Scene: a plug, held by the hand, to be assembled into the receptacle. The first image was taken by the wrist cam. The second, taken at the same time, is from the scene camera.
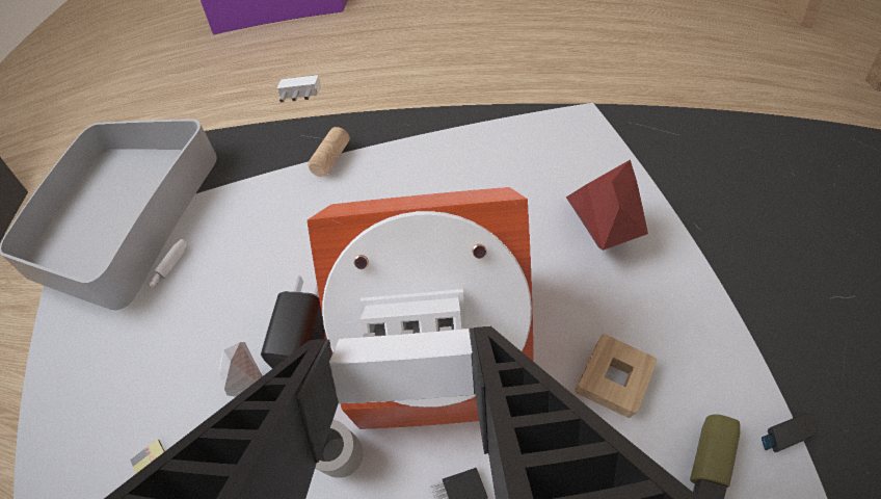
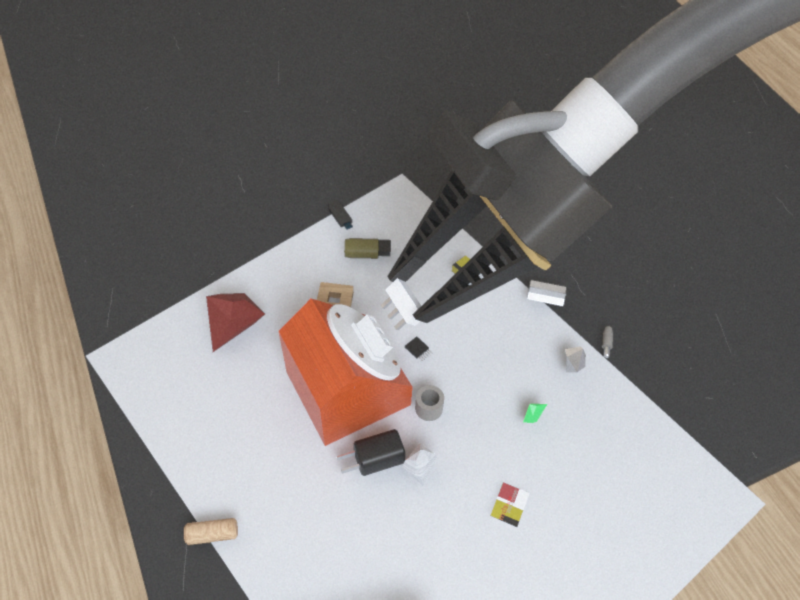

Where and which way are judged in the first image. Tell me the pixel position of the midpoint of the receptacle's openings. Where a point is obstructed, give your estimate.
x=411, y=329
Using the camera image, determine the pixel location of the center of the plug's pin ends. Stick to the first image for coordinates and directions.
x=407, y=335
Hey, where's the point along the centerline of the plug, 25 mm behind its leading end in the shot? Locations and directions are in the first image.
x=402, y=376
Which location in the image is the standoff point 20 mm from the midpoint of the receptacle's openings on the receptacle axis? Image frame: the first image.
x=408, y=355
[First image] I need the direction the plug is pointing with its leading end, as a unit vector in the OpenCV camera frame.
[-0.01, -0.26, 0.97]
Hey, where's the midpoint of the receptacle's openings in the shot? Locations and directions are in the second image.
x=380, y=330
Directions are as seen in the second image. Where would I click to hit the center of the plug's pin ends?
x=389, y=317
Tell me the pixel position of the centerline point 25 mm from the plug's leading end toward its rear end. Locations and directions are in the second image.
x=410, y=298
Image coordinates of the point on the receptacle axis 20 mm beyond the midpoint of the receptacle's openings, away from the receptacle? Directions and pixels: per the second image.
x=396, y=315
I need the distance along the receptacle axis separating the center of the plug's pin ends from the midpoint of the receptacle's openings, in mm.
15.4 mm
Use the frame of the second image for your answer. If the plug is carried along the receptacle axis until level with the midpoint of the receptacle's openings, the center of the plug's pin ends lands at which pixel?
x=376, y=329
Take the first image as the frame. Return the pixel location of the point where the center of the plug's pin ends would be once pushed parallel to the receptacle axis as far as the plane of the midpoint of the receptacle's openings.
x=410, y=317
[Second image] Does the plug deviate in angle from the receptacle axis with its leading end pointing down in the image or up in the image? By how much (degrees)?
up, 1°
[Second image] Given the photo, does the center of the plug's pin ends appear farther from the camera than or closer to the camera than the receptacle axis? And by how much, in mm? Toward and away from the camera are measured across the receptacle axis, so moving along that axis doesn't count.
closer, 4.0 mm
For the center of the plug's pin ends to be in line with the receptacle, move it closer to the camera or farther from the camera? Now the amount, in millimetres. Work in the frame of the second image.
farther, 4.0 mm
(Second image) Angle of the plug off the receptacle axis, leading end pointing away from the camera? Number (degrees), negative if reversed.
-1
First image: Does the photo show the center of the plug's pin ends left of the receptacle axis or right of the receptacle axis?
left
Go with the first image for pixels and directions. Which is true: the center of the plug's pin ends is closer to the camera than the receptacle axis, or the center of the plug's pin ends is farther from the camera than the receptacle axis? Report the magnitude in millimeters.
closer, 4.6 mm
